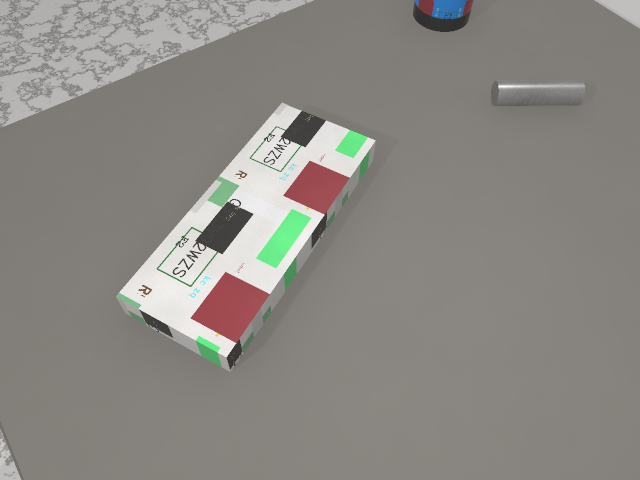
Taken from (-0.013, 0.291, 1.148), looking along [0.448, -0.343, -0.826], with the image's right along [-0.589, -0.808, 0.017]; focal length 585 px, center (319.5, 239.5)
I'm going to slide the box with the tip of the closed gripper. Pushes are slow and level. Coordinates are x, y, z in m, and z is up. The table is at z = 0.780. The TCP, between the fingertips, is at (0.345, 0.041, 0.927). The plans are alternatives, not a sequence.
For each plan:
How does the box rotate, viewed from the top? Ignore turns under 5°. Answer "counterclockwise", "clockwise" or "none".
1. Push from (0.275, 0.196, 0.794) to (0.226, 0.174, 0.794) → none
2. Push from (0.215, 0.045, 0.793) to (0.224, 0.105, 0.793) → counterclockwise
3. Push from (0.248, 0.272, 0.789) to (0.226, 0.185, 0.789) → counterclockwise
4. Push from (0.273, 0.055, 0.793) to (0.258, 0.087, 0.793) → none
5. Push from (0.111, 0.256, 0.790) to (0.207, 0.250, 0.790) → clockwise
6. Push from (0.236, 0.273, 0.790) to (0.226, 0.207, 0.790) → counterclockwise
